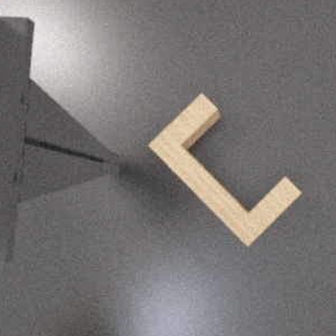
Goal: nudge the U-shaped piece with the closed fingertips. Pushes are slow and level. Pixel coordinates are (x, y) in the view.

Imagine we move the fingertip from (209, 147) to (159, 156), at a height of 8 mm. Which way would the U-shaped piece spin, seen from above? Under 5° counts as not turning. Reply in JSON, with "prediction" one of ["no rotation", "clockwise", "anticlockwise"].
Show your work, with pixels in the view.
In the view, it goes mostly left.
The center of mass is at (218, 177).
The push's line passes above the center of mass.
Pushing left, above the center of mass, turns it counterclockwise.
Answer: {"prediction": "anticlockwise"}
